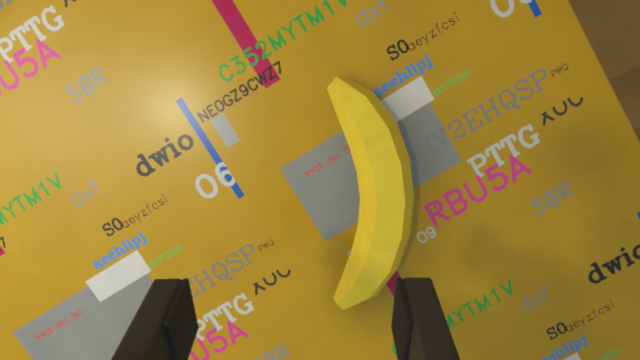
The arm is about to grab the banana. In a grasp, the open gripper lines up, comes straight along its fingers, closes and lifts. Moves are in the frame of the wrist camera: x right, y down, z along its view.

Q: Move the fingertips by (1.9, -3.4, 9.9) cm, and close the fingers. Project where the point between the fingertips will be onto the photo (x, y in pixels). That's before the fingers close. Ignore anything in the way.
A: (336, 193)

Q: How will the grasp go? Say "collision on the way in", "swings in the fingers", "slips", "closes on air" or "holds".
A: collision on the way in

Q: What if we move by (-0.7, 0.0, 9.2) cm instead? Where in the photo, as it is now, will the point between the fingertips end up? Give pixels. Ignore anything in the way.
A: (291, 253)

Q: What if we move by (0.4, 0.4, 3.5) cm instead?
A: (308, 288)
